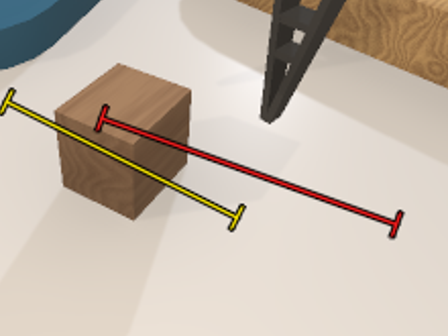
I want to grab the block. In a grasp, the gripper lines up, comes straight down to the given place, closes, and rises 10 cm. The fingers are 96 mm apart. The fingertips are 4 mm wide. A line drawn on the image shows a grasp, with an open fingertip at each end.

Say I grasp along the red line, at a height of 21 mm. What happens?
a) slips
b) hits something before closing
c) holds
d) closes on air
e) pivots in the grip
b
